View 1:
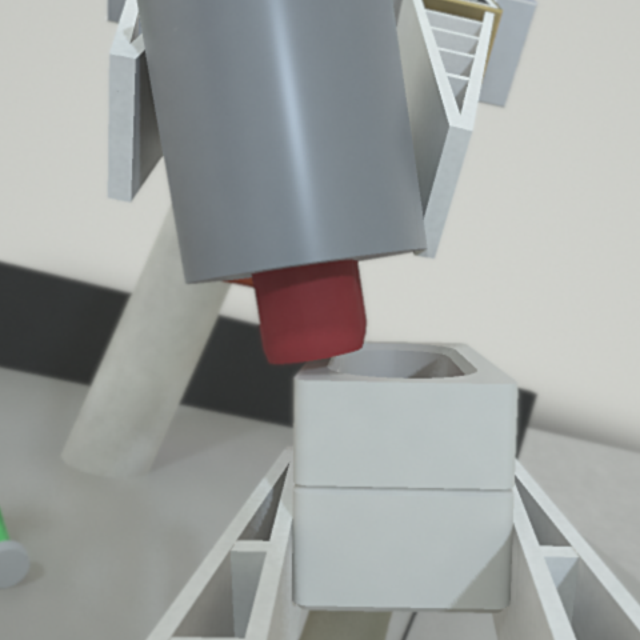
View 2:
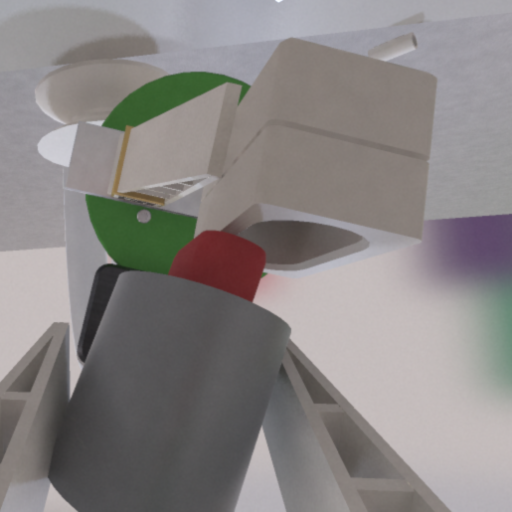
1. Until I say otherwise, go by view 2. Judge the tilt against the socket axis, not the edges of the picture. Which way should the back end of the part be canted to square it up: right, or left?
It should be canted right.
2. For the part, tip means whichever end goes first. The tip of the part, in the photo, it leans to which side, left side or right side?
right
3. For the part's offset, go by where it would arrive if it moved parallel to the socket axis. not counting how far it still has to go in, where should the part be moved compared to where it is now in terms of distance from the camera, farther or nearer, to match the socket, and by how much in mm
nearer, 2.1 mm
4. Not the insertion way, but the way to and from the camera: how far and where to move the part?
2.1 mm closer to the camera
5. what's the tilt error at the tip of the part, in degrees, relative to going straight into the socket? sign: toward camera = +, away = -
-2°
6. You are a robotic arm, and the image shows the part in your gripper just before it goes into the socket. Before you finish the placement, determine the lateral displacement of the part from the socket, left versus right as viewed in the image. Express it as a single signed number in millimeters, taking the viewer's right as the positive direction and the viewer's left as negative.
-10.4 mm
